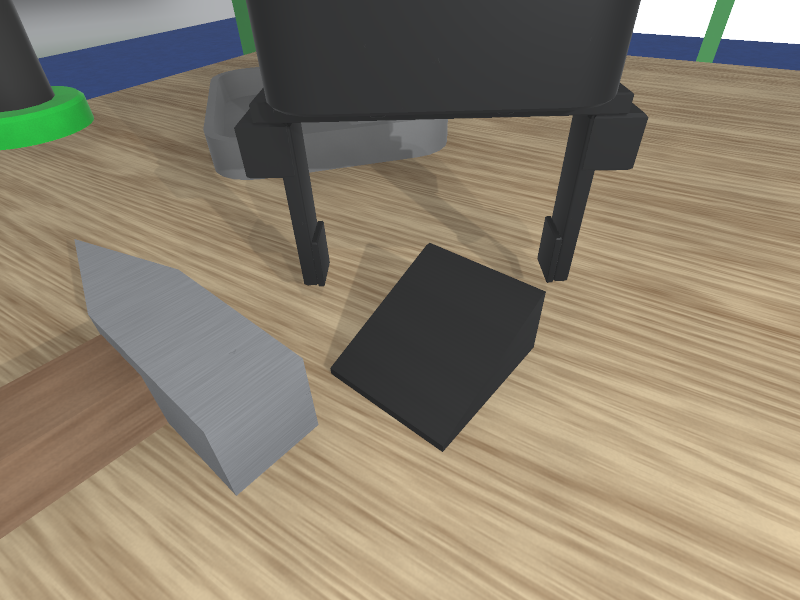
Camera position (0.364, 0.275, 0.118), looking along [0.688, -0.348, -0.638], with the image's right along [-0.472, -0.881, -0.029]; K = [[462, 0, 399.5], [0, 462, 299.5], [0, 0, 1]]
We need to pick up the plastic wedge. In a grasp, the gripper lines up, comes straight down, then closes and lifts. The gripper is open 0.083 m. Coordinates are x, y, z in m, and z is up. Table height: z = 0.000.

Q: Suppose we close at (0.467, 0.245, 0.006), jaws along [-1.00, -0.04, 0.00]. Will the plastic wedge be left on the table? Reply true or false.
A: true
